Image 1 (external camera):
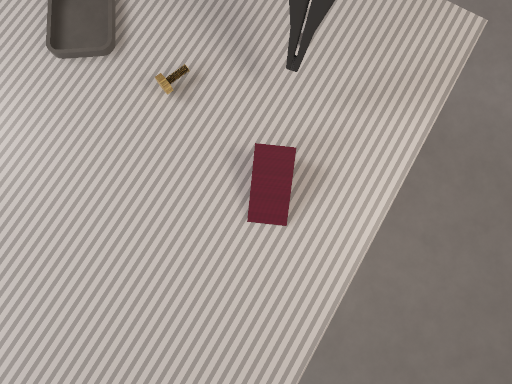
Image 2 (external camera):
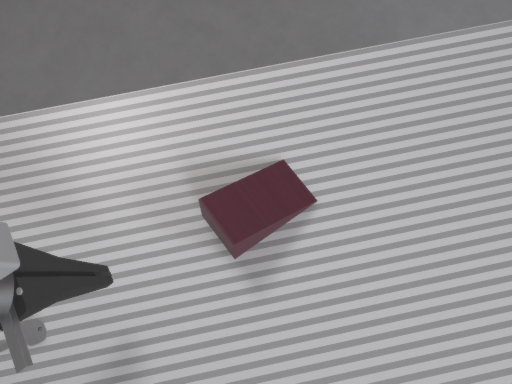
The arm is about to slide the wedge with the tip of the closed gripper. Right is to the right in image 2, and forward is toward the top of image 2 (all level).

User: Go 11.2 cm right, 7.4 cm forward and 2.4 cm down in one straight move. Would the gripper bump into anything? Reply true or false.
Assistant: true
